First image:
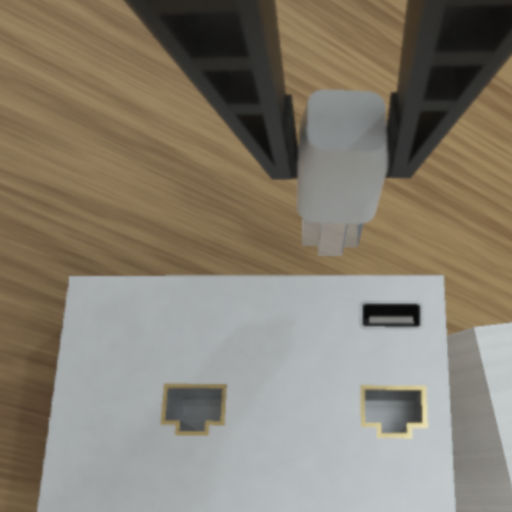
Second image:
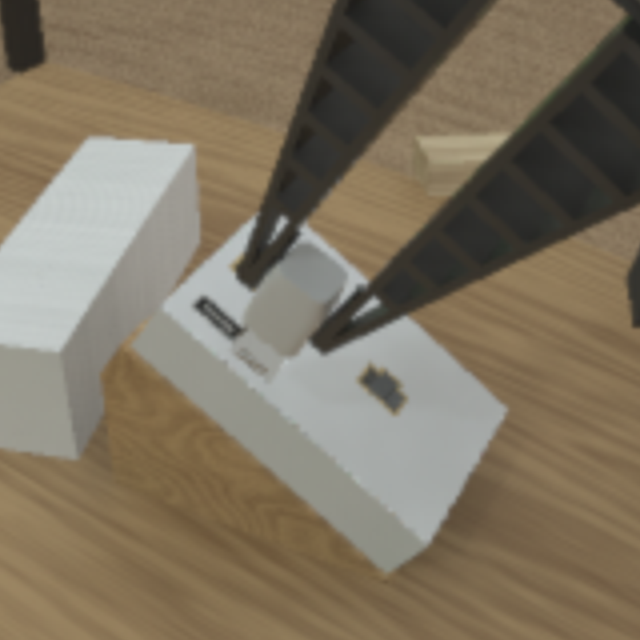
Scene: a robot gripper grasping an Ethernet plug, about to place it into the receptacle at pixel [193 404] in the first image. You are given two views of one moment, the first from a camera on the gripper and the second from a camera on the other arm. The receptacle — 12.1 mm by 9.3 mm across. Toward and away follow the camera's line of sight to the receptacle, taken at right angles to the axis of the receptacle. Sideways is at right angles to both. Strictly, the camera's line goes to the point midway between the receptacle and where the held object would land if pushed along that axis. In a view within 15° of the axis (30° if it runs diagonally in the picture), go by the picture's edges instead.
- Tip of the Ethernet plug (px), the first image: (329, 233)
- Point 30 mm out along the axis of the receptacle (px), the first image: (154, 377)
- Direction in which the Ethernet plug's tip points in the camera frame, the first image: [-0.04, 0.41, 0.91]
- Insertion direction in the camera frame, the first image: [0.06, 0.30, 0.95]
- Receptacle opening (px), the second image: (382, 389)
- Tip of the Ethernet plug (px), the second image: (256, 358)
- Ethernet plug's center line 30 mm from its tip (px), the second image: (304, 285)
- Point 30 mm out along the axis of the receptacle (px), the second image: (450, 327)
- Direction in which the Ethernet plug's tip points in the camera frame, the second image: [-0.30, 0.37, 0.88]
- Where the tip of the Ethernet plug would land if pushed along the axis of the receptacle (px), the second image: (231, 386)
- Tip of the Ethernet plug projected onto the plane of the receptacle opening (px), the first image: (330, 256)
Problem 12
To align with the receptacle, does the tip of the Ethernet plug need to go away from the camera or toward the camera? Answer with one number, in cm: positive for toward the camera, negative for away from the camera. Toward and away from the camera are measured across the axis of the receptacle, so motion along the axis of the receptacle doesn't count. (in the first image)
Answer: 1.89
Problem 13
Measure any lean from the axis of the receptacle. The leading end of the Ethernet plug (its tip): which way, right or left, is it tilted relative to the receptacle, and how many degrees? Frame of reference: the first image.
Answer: Left, 8°
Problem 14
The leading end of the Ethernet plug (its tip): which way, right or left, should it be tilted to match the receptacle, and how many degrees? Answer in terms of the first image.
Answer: Right, 8°
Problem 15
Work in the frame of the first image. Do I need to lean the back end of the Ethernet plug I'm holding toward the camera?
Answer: Yes.
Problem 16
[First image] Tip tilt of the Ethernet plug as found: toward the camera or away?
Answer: As found, the tip is tilted 4° toward the camera.
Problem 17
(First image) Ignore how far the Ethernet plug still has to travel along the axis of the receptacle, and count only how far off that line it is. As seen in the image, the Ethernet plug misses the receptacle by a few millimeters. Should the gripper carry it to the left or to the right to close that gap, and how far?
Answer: To the left, 40.7 mm
